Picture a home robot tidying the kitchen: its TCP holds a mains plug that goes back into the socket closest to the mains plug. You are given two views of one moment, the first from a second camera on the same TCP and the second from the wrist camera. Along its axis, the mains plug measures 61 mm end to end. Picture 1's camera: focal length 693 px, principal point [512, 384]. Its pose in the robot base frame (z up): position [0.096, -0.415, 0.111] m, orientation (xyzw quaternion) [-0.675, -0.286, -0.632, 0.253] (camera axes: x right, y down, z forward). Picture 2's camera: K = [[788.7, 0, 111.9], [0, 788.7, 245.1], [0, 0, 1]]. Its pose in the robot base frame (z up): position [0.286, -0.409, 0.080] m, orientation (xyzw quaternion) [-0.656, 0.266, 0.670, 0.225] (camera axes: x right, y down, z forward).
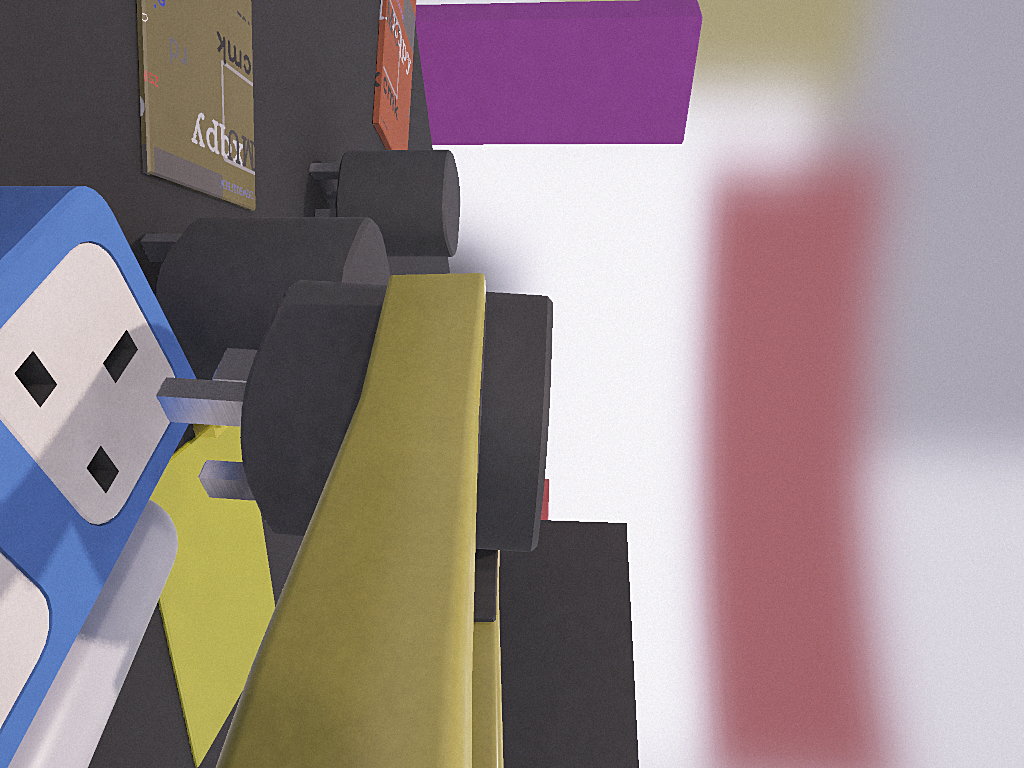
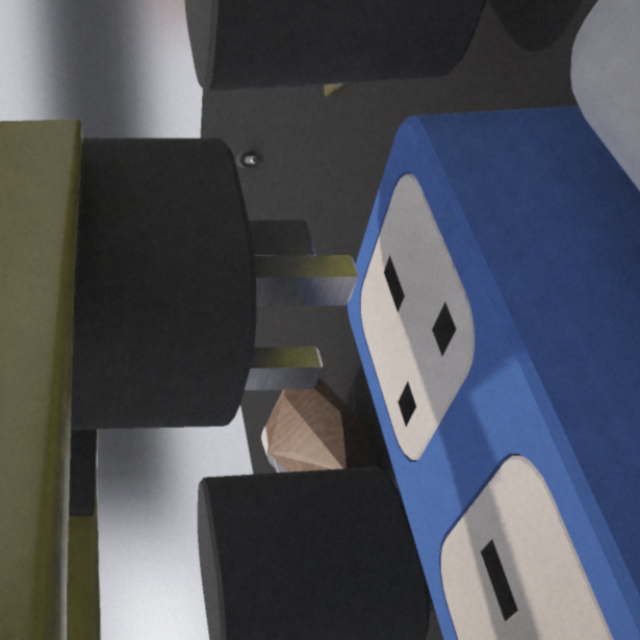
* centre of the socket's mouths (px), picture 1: [100, 385]
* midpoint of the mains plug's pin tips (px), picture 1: [206, 400]
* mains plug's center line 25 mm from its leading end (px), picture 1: [343, 409]
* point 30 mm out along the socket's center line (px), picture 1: [271, 389]
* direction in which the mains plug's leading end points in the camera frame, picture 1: [-1.00, -0.07, 0.02]
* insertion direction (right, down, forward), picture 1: [-1.00, -0.02, 0.07]
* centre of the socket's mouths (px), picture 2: [406, 319]
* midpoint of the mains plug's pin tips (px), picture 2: [319, 279]
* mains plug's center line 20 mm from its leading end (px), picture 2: [195, 281]
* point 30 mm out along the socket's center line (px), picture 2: [224, 330]
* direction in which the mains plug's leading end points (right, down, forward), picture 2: [1.00, -0.01, 0.05]
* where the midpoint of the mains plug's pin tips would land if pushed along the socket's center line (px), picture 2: [410, 274]
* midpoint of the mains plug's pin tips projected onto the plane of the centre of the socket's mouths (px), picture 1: [129, 398]
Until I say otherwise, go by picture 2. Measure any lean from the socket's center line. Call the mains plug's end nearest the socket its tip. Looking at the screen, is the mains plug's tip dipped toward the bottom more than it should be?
Yes
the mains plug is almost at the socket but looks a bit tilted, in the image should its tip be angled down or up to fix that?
its tip should be angled up.
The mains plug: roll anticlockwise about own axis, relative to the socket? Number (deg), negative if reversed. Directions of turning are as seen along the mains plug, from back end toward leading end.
2
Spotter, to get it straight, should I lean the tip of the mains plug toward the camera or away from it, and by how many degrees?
Toward the camera, 3°
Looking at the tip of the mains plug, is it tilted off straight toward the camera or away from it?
Away
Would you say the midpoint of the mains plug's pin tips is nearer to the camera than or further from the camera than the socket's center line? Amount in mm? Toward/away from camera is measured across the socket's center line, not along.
3.6 mm nearer
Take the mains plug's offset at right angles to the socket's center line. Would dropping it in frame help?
Yes
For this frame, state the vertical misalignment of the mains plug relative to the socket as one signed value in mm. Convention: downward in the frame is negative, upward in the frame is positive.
+7.3 mm
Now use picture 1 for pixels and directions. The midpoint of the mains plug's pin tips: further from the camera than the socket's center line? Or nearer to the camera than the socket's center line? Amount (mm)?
7.9 mm further
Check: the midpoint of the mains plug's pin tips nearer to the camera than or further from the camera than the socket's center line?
further
